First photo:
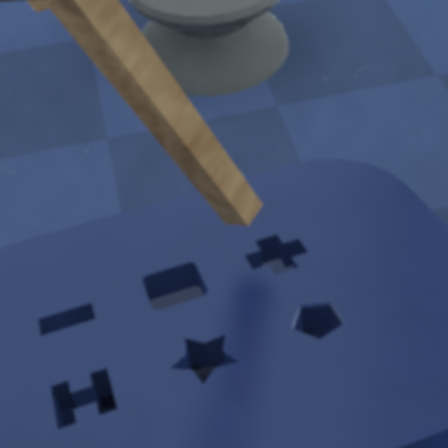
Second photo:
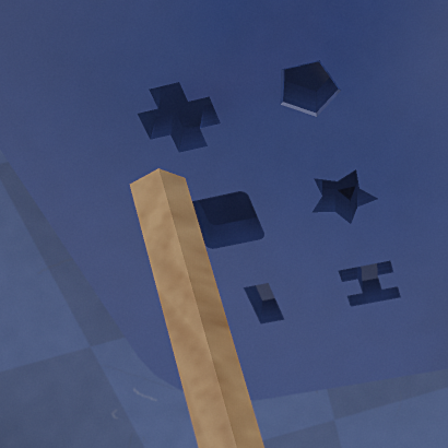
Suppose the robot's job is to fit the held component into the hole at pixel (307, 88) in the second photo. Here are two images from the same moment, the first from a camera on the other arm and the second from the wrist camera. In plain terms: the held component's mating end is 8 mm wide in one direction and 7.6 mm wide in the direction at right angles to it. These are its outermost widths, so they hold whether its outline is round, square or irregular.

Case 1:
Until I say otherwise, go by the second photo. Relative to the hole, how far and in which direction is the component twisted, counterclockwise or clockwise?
It's twisted 10.7° counterclockwise.
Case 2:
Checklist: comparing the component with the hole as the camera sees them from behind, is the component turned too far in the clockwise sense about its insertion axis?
No
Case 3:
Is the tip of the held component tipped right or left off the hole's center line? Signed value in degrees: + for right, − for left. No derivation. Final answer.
-21.0
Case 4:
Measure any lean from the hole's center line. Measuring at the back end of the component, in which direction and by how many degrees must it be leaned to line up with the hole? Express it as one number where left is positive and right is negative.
+21.0°
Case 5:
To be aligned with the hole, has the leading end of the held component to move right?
Yes
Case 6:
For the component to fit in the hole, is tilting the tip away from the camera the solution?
Yes
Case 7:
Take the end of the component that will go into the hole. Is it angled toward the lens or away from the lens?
Toward the lens
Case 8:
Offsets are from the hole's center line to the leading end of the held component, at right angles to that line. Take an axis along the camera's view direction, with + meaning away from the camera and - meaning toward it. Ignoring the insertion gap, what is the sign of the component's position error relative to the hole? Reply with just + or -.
+
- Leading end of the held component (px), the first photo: [242, 209]
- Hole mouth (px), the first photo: [317, 319]
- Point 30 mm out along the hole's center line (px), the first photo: [305, 170]
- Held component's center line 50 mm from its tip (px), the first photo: [95, 15]
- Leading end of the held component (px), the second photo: [157, 186]
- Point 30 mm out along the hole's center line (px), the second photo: [303, 225]
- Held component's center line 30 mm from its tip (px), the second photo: [208, 372]
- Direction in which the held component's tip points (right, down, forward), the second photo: [-0.31, -0.87, 0.38]
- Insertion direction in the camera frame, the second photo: [-0.01, -0.73, 0.68]
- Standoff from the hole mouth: 9.4 mm
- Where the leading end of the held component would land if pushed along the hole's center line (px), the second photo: [166, 148]
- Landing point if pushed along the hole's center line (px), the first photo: [248, 248]
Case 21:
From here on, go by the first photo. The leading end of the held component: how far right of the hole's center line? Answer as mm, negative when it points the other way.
-11.0
